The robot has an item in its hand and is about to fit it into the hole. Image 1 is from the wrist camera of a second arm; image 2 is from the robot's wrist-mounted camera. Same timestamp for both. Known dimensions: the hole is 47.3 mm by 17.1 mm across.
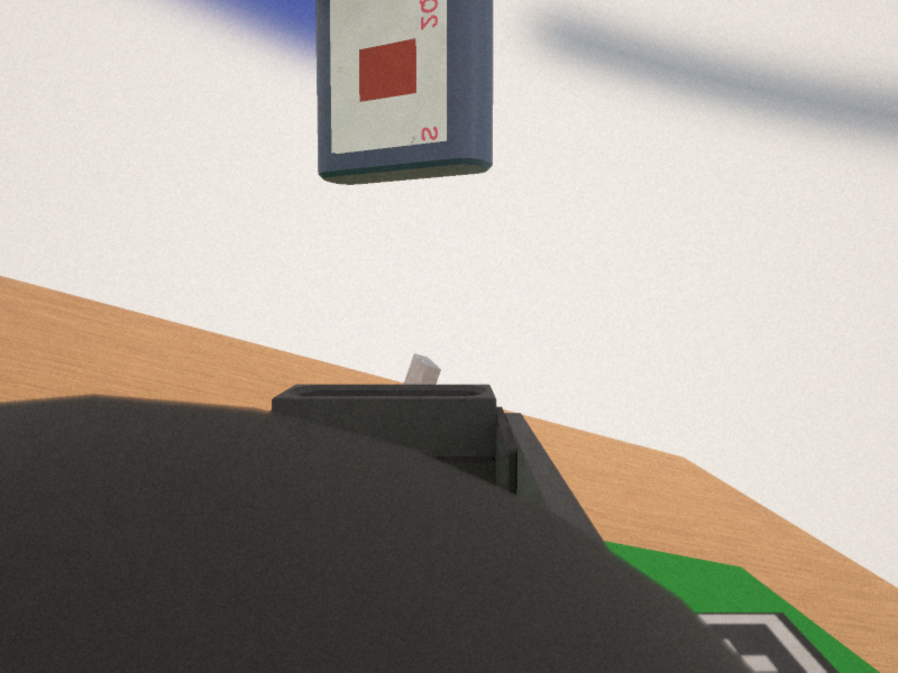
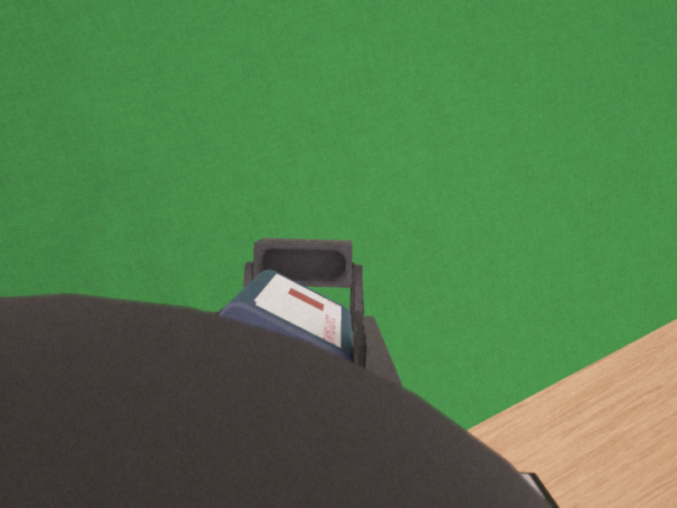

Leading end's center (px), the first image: [402, 175]
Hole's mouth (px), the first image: [388, 390]
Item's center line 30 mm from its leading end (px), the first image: [401, 44]
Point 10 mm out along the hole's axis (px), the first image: [388, 351]
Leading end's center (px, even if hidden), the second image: [302, 301]
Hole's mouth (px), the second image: [302, 265]
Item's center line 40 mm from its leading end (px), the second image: [293, 327]
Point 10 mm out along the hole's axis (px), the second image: [301, 268]
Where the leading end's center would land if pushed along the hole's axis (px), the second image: [310, 280]
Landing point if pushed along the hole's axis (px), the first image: [403, 395]

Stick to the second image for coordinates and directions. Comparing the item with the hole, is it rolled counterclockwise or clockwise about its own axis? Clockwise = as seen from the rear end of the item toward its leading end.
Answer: Clockwise

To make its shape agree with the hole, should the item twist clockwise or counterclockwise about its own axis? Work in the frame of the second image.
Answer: Counterclockwise

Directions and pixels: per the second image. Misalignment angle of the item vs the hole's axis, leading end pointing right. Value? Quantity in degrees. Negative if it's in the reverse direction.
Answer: 0.0

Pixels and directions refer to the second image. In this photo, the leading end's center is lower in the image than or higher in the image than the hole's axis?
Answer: Lower

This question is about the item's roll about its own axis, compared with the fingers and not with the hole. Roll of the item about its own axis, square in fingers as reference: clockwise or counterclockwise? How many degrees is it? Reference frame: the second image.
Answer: Clockwise, 25.8°
